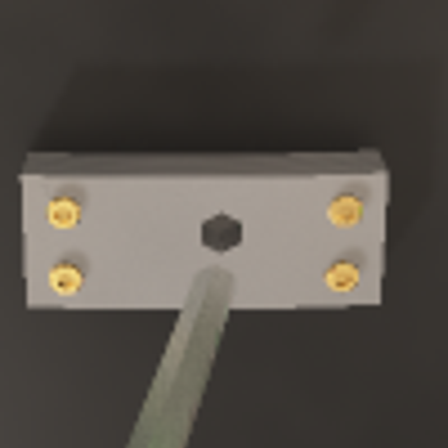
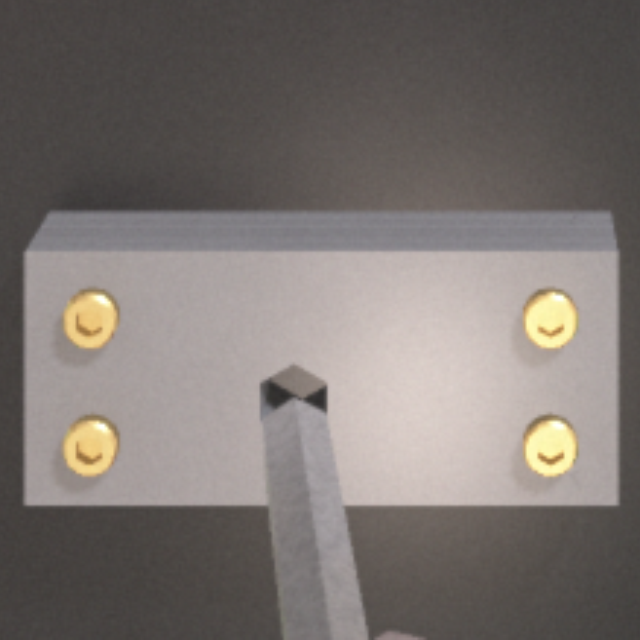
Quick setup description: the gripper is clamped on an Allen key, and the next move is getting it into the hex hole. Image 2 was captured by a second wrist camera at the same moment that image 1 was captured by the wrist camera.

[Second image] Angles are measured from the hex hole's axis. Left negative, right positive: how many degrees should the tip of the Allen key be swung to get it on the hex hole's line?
11°
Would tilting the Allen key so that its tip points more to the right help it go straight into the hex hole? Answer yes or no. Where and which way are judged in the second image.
yes
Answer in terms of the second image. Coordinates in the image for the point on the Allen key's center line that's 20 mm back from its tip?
[318, 596]
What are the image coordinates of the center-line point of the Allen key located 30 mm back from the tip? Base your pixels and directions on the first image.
[169, 412]
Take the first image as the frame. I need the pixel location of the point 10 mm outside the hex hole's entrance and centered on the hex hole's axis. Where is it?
[224, 268]
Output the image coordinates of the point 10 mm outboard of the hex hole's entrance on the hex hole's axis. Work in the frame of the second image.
[279, 470]
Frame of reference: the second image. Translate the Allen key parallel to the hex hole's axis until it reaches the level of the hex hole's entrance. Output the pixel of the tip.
[306, 372]
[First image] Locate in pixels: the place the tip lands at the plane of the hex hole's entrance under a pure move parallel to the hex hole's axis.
[213, 249]
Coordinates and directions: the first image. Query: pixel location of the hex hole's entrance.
[221, 233]
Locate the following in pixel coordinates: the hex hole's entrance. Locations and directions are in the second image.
[294, 402]
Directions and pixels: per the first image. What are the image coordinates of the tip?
[215, 281]
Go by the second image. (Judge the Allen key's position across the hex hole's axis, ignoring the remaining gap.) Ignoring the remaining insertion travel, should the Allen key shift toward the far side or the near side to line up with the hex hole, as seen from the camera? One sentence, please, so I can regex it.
It should shift toward the far side.
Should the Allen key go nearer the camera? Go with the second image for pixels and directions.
No
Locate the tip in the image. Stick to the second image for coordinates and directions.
[294, 431]
